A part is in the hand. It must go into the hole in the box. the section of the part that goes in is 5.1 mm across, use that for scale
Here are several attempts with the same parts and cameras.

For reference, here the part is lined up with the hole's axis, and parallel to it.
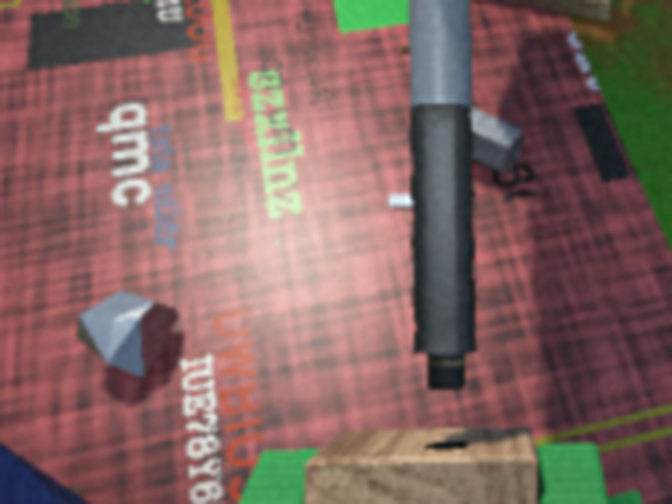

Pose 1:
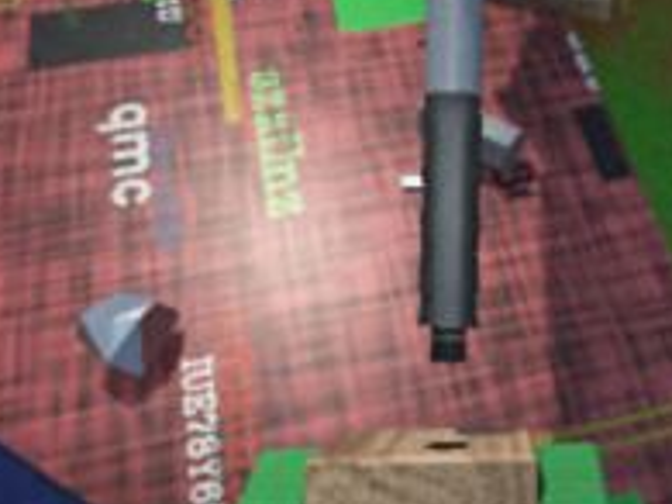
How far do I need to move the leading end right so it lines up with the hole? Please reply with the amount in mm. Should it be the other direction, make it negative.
0
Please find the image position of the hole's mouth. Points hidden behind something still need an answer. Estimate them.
x=447, y=445

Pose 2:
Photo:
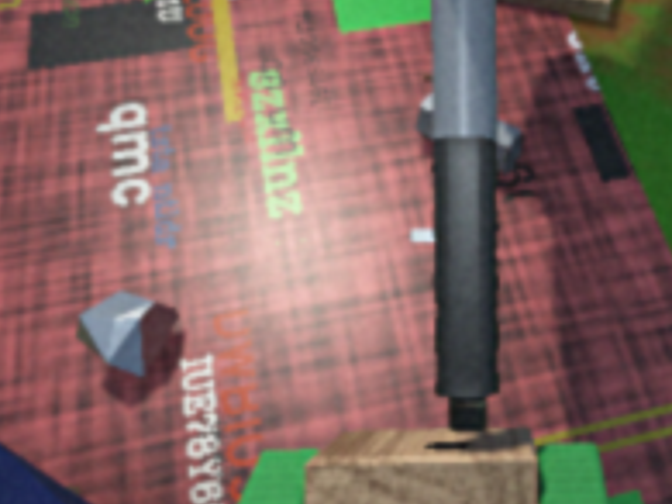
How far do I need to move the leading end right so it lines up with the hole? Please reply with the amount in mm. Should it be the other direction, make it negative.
-3
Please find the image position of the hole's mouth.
x=447, y=445

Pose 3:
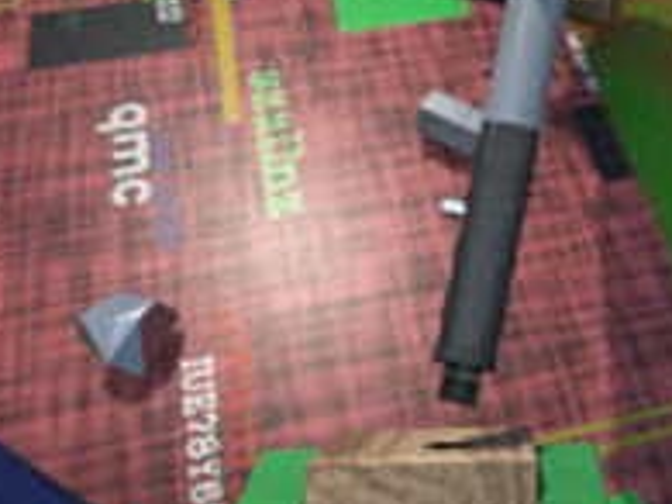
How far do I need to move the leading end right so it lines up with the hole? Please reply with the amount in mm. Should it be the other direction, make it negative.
-1
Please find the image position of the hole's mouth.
x=447, y=445
